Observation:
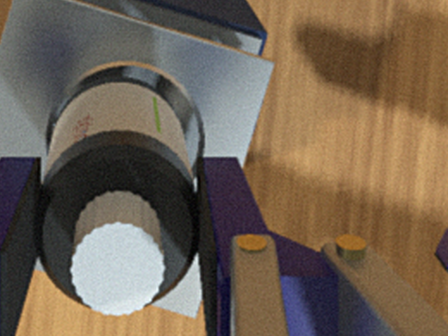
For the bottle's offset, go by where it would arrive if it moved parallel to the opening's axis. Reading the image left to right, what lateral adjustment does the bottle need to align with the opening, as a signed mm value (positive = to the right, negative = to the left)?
+1.9 mm

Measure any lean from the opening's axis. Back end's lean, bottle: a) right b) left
a

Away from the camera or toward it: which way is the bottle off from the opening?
toward

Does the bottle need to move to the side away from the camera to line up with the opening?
Yes

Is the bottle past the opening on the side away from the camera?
No
